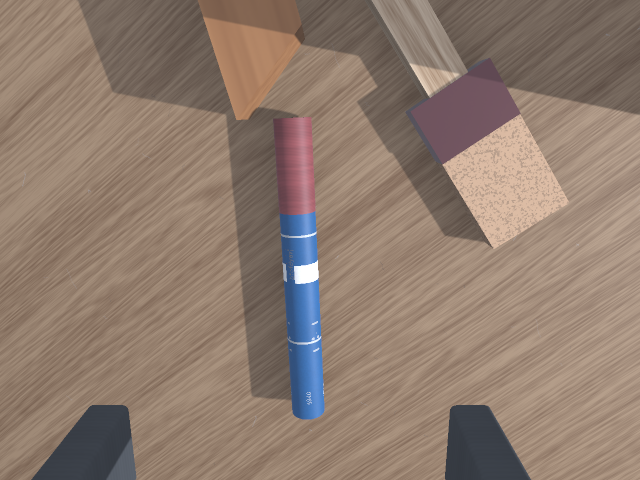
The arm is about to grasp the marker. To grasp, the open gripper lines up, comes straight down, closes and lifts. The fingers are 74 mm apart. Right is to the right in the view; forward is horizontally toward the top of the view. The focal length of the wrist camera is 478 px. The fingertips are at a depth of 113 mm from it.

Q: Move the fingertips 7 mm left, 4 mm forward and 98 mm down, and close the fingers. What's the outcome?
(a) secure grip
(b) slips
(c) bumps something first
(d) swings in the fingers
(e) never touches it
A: e

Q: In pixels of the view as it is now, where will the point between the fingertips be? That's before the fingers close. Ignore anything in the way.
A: [289, 285]
